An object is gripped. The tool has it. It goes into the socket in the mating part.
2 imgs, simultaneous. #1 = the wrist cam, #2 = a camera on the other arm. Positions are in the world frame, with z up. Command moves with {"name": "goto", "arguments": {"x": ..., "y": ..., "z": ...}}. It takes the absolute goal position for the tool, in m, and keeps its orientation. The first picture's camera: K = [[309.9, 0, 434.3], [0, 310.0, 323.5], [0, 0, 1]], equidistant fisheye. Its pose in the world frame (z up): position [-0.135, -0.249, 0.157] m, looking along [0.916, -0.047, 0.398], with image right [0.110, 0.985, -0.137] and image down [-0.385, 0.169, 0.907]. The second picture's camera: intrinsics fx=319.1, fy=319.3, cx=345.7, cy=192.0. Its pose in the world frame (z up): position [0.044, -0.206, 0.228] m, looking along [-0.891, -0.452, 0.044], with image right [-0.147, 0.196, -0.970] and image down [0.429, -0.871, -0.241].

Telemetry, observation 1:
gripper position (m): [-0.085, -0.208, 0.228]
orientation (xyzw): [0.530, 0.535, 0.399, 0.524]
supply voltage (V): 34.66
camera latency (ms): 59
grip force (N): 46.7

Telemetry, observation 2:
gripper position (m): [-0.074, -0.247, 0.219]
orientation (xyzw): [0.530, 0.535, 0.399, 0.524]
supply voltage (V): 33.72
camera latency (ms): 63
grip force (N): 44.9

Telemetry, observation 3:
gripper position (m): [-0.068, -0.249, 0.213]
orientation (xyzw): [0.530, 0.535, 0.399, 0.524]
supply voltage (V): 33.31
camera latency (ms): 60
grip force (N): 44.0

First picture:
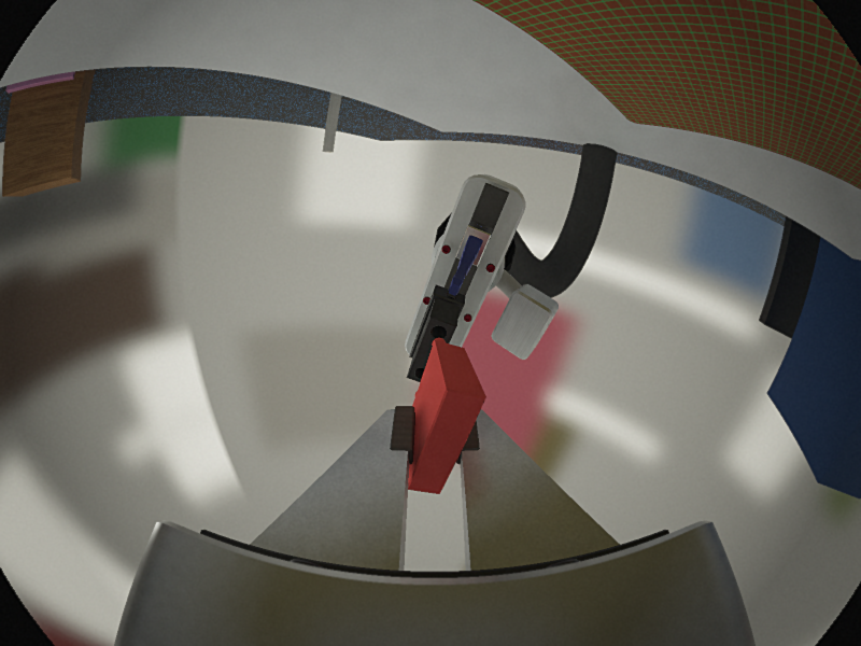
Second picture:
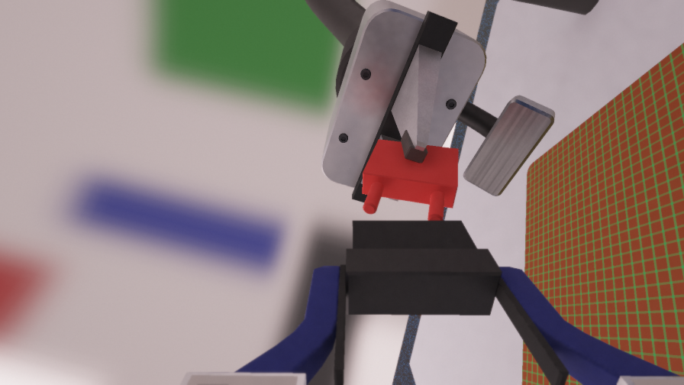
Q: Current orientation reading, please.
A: [0.530, 0.535, 0.399, 0.524]
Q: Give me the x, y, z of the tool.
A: [-0.068, -0.249, 0.213]
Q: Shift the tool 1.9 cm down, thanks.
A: {"name": "goto", "arguments": {"x": -0.068, "y": -0.249, "z": 0.194}}
